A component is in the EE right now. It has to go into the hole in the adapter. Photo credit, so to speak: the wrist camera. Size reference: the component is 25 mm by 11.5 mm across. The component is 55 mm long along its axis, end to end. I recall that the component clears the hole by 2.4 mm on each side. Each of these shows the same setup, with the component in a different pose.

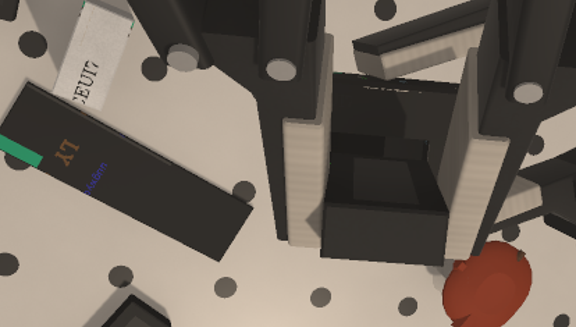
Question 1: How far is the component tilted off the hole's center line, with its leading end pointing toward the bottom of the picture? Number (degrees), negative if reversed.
0
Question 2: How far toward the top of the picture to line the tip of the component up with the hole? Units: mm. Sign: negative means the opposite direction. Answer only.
1.5
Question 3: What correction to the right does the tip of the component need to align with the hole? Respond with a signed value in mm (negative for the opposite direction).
-1.4
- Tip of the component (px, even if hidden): [377, 177]

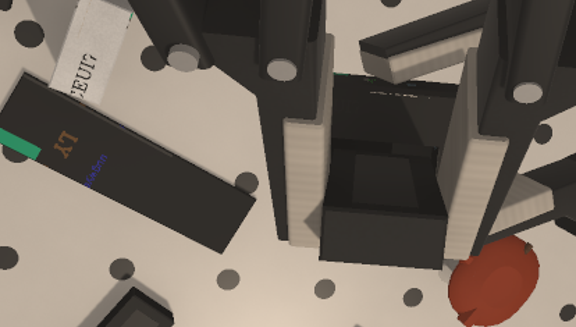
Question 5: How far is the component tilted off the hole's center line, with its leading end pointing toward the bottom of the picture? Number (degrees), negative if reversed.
0
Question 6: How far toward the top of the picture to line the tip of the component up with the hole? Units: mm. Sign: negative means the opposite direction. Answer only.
0.0
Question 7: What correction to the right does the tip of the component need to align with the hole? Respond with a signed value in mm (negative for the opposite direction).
0.0
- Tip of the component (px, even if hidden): [380, 173]

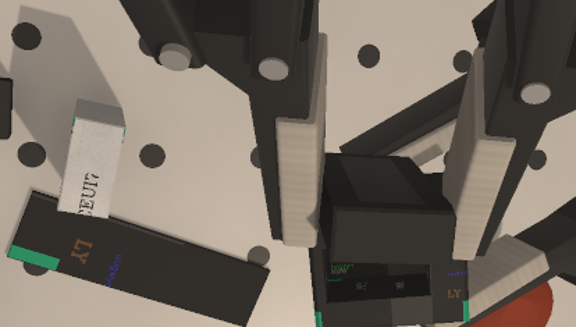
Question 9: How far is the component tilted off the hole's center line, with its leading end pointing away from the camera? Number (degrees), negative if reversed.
0
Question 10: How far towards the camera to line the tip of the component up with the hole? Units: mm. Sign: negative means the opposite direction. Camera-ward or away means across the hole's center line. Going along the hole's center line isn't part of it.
-29.5
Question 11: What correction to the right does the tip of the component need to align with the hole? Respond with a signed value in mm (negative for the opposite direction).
2.9
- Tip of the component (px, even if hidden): [360, 175]

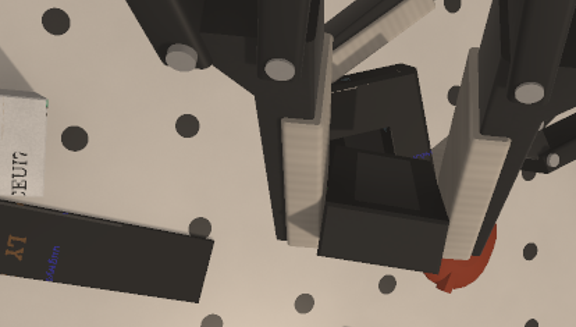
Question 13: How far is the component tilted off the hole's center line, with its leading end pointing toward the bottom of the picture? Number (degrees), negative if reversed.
-2
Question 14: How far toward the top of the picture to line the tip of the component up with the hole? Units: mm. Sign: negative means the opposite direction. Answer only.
-1.1
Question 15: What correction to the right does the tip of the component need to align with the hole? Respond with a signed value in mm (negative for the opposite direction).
-6.8
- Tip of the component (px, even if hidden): [379, 173]

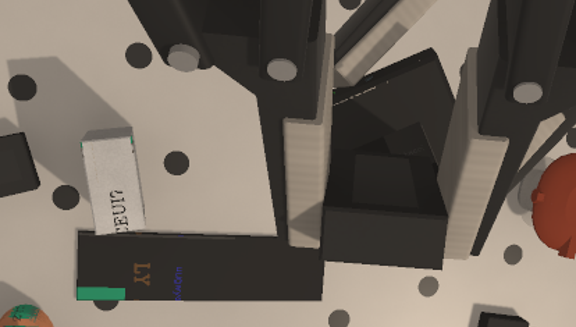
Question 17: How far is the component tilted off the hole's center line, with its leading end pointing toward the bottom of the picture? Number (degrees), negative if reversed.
0
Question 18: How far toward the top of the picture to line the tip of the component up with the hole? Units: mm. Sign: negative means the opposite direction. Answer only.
-0.1
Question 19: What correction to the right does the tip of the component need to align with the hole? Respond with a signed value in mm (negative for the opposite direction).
-0.1
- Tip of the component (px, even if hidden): [380, 173]

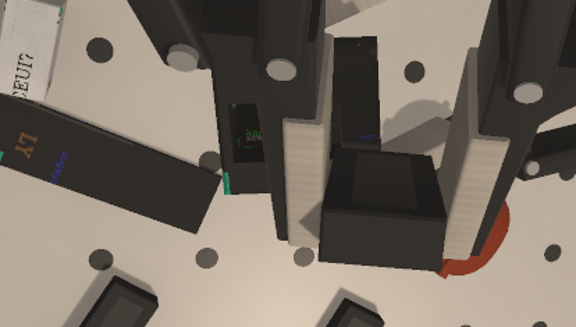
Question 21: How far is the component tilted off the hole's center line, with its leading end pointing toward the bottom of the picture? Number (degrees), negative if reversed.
1
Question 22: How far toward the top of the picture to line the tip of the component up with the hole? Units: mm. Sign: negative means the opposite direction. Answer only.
8.4
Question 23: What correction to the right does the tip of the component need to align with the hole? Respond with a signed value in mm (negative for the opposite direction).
-25.9
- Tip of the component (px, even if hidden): [381, 171]

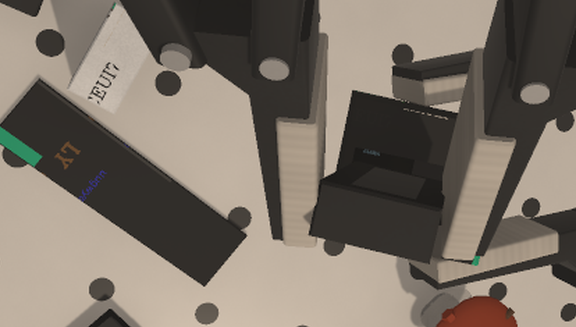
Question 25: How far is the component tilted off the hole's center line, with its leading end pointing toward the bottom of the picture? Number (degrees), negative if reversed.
2
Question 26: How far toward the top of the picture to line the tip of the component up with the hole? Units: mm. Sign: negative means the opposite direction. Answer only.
0.4
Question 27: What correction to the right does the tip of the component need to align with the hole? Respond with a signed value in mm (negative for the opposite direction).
1.8
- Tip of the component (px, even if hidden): [397, 192]

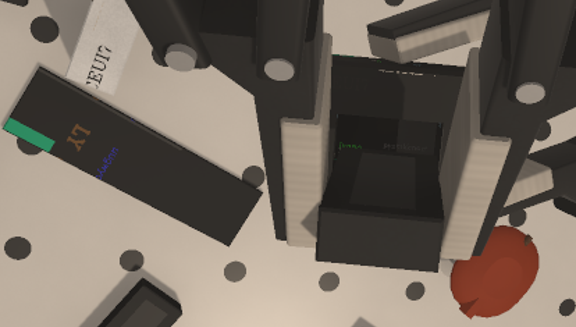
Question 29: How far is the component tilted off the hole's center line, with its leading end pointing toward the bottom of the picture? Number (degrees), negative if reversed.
-2
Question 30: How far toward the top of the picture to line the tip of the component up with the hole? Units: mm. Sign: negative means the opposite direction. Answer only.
3.9
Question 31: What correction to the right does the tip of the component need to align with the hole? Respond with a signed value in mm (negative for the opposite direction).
0.4
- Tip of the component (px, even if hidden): [387, 171]
